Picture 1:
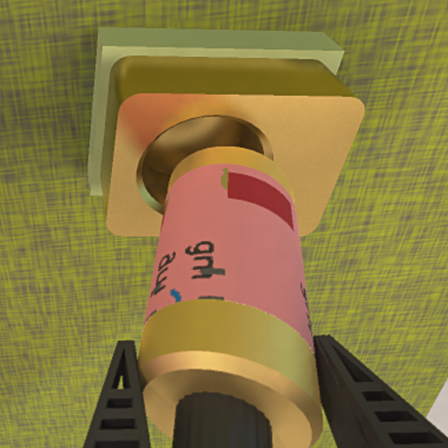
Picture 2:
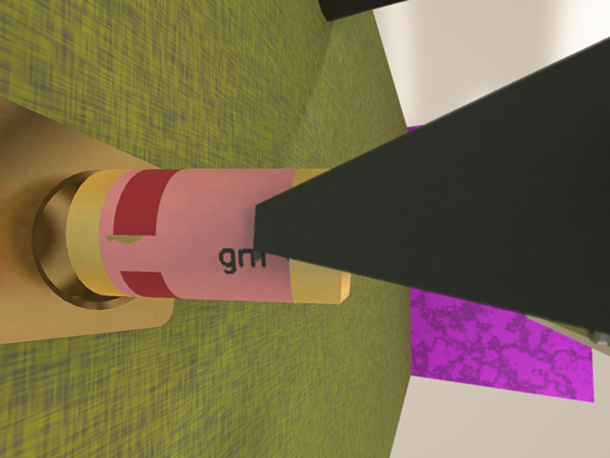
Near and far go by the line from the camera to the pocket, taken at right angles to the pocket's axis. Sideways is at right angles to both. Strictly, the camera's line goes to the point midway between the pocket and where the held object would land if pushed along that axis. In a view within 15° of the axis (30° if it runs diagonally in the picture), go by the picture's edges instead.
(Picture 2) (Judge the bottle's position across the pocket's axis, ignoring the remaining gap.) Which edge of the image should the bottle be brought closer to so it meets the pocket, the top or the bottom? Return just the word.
bottom
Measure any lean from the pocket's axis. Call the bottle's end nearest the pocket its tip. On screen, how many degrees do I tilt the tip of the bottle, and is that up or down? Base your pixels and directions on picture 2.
2°, down
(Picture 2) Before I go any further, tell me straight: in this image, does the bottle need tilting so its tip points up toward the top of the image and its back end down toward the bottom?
No
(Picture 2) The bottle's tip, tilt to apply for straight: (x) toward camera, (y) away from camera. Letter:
y
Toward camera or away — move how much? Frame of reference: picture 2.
5.3 mm away from the camera.
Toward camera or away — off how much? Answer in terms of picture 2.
5.3 mm toward the camera.
